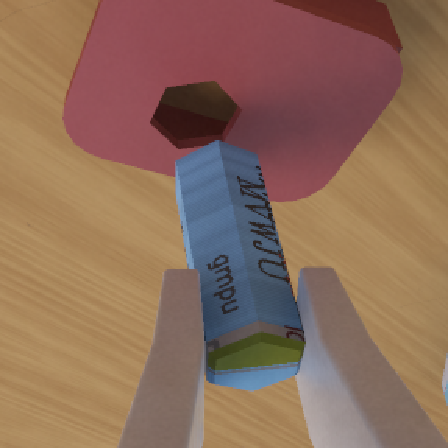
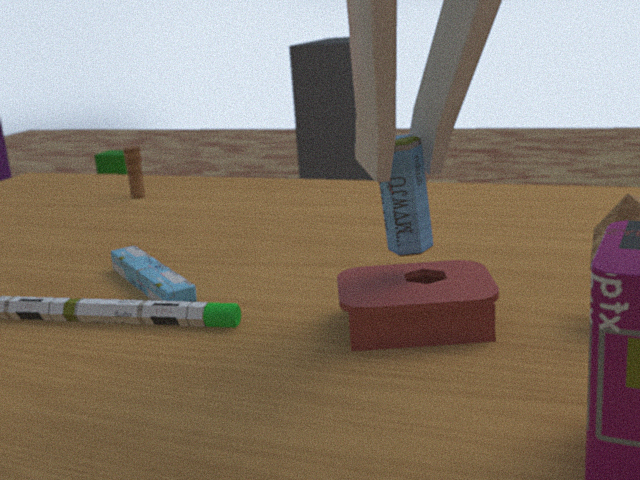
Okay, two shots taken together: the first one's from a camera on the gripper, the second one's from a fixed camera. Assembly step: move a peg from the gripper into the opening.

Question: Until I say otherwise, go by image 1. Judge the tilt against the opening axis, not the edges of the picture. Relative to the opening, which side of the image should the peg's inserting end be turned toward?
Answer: Right
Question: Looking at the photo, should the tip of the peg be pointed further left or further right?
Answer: It should be pointed further right.
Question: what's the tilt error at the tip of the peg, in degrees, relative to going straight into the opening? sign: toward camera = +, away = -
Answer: +2°
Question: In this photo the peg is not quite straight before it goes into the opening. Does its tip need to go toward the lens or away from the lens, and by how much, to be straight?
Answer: Away from the lens, 2°
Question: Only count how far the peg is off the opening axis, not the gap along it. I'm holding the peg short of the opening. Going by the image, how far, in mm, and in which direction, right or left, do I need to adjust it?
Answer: 3.0 mm, left
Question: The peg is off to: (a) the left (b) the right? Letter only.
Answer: b
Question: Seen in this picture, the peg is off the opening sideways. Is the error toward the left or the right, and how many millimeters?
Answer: Toward the right, 3.0 mm
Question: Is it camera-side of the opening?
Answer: No.
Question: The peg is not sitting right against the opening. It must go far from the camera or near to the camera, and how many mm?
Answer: Near to the camera, by 5.9 mm.
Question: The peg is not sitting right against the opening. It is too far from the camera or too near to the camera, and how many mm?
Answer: Too far from the camera, by 5.9 mm.
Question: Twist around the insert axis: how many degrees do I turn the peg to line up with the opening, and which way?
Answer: 22°, clockwise
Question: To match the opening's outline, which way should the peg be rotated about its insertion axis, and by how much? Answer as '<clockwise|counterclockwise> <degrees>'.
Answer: clockwise 22
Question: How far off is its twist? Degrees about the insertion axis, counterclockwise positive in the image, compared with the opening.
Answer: +22
